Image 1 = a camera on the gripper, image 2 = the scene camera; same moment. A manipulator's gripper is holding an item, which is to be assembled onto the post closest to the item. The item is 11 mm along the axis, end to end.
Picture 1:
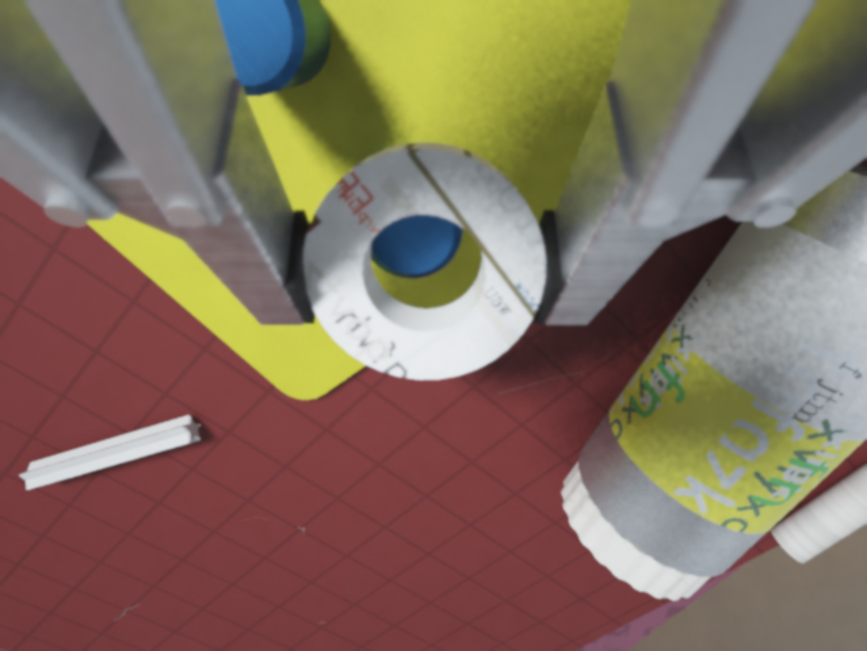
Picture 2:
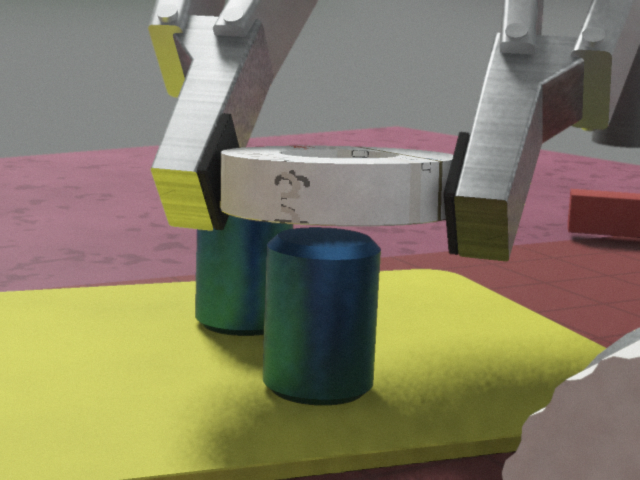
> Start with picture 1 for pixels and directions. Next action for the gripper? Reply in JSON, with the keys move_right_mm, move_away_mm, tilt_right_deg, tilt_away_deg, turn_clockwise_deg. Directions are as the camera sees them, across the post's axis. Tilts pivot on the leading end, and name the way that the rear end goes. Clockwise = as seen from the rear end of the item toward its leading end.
{"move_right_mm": -3.4, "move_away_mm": -3.0, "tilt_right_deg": 3, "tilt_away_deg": 3, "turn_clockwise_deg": 0}
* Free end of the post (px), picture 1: [410, 234]
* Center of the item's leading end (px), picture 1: [426, 257]
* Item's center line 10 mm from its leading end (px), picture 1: [424, 273]
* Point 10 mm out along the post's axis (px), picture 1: [409, 250]
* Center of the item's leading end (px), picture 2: [337, 211]
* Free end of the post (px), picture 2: [324, 236]
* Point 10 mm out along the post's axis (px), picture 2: [326, 187]
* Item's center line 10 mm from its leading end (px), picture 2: [339, 160]
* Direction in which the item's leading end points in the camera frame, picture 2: [-0.02, 0.99, 0.14]
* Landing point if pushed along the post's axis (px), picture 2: [336, 241]
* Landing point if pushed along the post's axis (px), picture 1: [425, 247]
